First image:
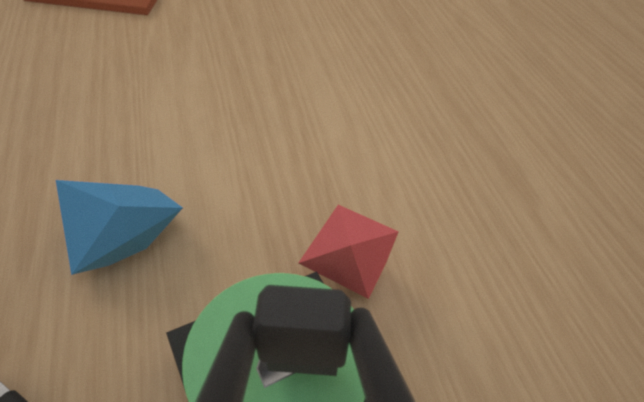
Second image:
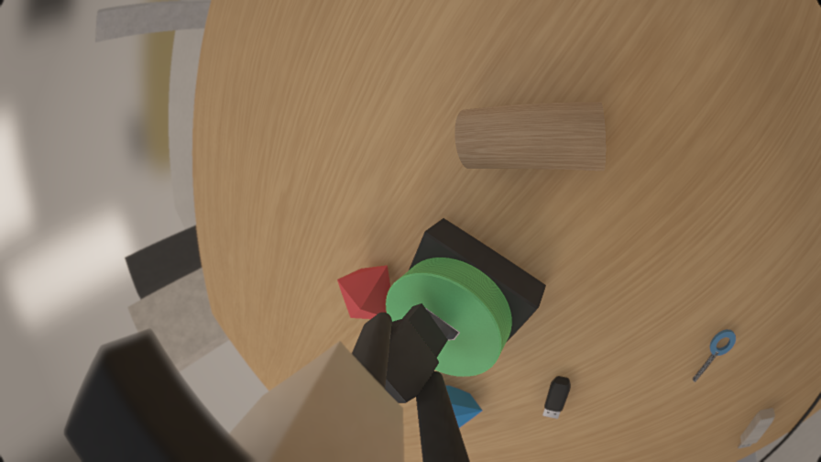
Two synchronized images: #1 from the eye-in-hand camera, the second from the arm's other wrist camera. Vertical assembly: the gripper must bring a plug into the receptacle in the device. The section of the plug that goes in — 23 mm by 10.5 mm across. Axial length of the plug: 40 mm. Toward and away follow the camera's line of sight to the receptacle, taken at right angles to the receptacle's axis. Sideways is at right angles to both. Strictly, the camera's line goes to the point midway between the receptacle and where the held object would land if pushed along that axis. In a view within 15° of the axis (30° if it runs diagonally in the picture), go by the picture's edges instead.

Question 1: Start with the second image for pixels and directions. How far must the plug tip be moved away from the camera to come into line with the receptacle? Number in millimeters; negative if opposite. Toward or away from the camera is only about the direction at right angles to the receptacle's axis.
4.4
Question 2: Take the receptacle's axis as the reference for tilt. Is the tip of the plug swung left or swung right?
It's swung left.
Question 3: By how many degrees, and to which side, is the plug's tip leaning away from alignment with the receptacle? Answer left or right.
4 degrees, left
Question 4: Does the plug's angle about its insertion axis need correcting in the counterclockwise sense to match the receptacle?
Yes.
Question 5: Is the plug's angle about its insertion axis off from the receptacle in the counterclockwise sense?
No.
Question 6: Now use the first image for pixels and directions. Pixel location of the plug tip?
(303, 358)
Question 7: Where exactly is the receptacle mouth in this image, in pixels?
(289, 357)
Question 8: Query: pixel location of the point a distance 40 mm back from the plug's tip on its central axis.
(302, 307)
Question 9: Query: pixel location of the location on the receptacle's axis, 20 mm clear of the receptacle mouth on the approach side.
(291, 333)
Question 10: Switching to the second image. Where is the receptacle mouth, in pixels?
(435, 324)
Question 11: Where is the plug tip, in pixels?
(427, 324)
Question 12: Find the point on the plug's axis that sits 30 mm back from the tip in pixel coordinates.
(394, 367)
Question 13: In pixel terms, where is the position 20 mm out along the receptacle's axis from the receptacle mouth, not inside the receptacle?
(414, 349)
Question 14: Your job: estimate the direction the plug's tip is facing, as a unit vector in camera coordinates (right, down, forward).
[0.49, -0.39, 0.78]
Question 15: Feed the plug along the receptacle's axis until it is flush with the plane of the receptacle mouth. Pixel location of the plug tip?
(434, 316)
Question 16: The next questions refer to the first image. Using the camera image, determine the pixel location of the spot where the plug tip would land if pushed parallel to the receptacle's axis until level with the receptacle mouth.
(302, 365)
